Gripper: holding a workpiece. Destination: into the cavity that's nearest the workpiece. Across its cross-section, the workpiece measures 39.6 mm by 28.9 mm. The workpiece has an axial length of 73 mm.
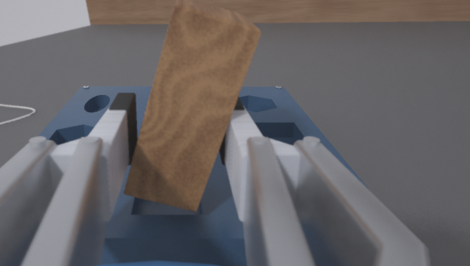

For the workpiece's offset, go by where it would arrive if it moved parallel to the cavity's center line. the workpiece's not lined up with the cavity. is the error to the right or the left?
to the left
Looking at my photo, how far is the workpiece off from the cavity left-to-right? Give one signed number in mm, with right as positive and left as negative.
-2.7 mm
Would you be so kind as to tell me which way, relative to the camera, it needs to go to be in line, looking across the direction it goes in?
Away from the camera
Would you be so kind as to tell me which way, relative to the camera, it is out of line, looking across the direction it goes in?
Toward the camera
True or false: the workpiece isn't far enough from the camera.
True
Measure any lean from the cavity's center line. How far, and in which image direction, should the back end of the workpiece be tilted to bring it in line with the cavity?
16° to the left
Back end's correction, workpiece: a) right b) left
b
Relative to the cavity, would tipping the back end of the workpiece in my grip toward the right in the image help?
No
